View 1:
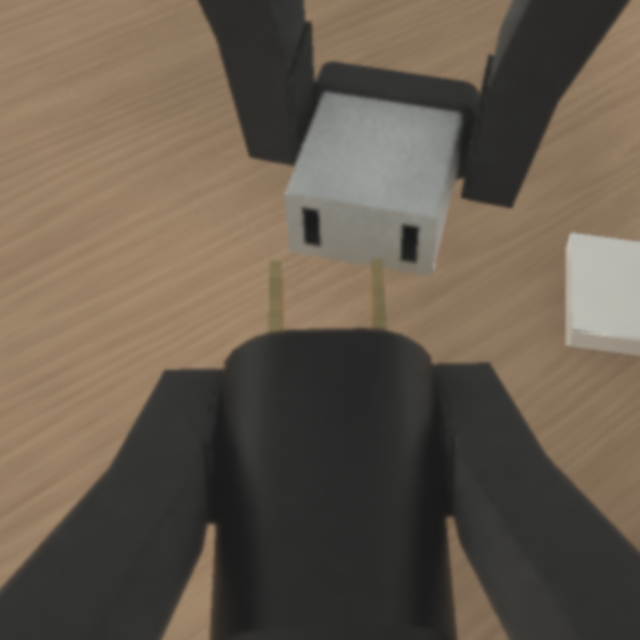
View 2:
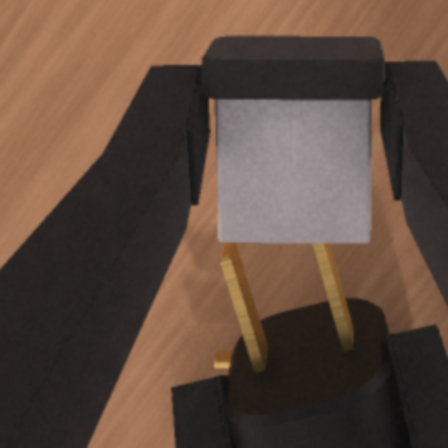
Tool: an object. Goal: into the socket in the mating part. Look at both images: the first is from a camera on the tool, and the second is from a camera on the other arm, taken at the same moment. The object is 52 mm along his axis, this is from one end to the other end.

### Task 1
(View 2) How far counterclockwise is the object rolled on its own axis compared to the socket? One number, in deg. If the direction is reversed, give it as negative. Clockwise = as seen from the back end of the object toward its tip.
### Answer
-1
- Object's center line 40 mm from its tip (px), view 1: (332, 569)
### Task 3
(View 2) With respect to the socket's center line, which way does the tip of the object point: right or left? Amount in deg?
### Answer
Left, 15°
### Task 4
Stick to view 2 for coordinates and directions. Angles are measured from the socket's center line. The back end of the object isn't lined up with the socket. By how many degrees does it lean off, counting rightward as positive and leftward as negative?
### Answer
+15°
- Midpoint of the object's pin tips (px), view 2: (271, 237)
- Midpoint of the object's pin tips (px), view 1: (326, 273)
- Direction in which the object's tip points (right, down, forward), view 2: [-0.26, -0.94, -0.22]
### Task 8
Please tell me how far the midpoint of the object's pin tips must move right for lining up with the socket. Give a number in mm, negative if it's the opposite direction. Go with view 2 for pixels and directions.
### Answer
3.3
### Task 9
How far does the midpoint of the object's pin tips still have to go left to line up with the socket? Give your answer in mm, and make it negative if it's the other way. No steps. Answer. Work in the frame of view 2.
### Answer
-3.3
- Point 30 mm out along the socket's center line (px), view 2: (297, 426)
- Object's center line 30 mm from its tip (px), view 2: (327, 423)
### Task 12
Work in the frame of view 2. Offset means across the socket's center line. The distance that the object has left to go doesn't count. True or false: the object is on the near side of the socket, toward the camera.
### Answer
False
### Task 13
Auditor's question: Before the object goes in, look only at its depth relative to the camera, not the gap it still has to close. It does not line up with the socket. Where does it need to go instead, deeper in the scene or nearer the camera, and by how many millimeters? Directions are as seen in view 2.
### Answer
Nearer the camera, 4.4 mm
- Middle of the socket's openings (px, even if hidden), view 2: (296, 224)
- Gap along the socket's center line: 3.6 mm
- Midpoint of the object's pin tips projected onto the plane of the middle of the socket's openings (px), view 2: (271, 212)
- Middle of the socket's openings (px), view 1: (360, 235)
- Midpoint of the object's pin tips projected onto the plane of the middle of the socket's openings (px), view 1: (333, 252)
